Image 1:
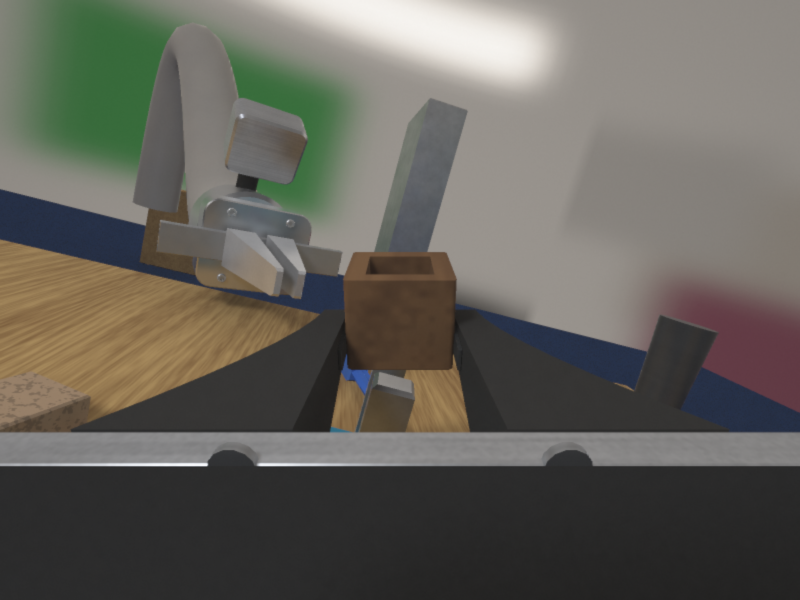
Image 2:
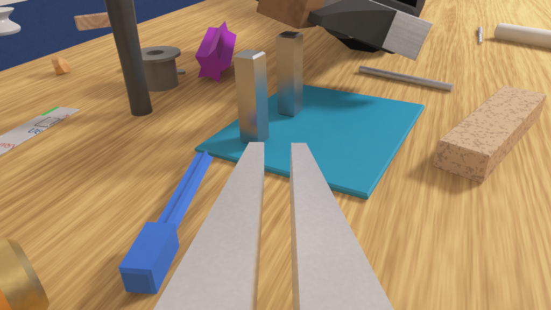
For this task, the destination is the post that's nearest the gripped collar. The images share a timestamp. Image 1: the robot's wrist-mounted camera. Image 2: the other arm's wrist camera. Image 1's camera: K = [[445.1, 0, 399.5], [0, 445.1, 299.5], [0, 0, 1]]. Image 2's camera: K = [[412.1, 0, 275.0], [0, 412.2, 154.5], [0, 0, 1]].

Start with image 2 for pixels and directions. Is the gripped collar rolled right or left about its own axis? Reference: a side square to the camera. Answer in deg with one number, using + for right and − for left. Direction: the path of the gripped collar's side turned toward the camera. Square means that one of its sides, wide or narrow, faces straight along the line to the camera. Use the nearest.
-23
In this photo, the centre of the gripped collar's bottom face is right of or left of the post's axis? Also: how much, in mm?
left, 1.1 mm
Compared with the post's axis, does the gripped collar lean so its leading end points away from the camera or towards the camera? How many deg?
towards, 2 degrees
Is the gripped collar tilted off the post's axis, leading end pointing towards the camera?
yes
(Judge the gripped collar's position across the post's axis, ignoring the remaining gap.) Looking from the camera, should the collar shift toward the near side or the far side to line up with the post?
Far side
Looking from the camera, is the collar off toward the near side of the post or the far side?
Near side
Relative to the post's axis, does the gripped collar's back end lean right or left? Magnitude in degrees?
right, 18 degrees
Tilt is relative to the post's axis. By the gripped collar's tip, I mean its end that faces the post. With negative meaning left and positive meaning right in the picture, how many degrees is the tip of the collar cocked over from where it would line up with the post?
-18°
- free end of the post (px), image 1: (395, 382)
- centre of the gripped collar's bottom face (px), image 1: (399, 346)
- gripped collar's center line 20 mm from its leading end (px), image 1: (399, 265)
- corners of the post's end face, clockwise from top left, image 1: (379, 371), (411, 380), (411, 393), (377, 384)
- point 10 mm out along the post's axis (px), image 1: (406, 342)
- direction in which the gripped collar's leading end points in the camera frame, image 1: [0.00, 0.94, 0.35]
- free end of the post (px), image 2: (289, 33)
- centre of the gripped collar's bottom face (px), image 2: (286, 19)
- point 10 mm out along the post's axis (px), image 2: (289, 12)
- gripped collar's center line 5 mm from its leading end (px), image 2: (290, 8)
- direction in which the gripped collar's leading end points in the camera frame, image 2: [-0.28, 0.84, 0.46]
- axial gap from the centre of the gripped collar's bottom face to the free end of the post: 7.4 mm
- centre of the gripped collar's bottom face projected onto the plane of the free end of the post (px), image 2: (287, 35)
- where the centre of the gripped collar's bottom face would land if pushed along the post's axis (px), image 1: (391, 375)
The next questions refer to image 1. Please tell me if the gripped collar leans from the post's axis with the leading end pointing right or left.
right
